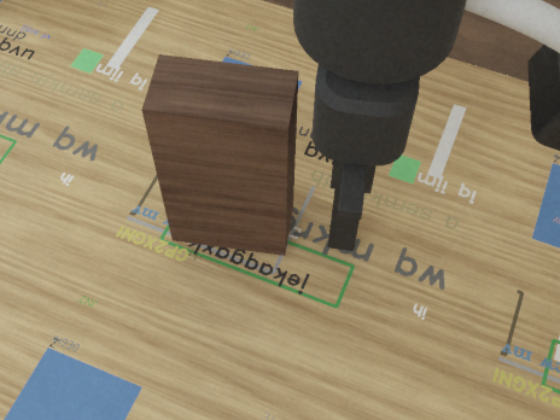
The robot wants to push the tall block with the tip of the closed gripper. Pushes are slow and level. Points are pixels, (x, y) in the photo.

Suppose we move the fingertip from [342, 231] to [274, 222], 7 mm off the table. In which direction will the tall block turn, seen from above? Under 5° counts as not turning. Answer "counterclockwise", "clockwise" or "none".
none
